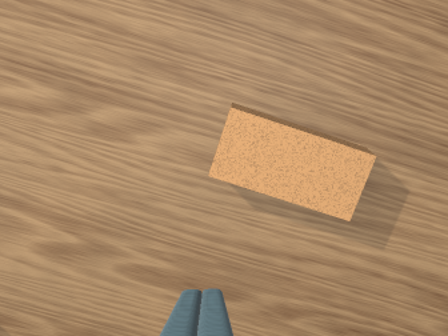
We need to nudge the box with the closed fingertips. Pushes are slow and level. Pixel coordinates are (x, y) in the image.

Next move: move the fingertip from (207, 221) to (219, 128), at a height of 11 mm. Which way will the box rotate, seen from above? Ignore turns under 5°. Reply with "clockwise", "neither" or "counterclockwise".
clockwise
